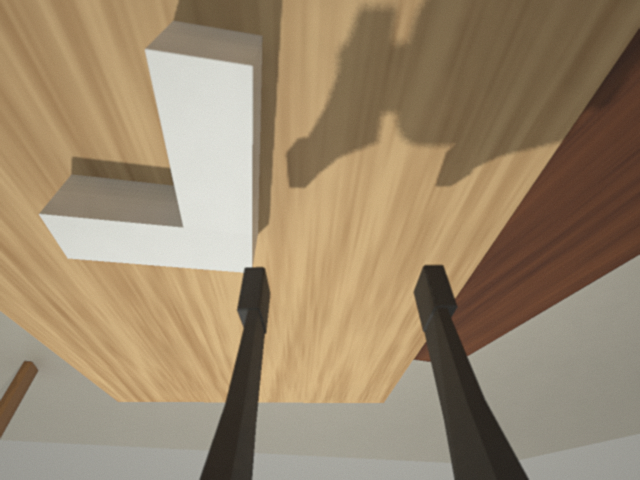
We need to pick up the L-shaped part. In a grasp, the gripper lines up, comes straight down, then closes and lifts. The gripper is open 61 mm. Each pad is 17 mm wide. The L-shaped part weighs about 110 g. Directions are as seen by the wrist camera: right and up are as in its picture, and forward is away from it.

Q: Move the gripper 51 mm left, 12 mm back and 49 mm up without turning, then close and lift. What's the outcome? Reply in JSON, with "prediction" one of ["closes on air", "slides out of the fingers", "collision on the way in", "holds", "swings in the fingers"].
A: {"prediction": "holds"}

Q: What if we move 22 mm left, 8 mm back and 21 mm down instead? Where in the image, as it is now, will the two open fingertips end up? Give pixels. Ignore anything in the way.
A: (208, 339) and (366, 337)

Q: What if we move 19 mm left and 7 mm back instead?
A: (215, 283) and (372, 281)

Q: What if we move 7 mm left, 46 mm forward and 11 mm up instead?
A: (269, 249) and (380, 248)

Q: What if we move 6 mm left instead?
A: (253, 280) and (402, 278)
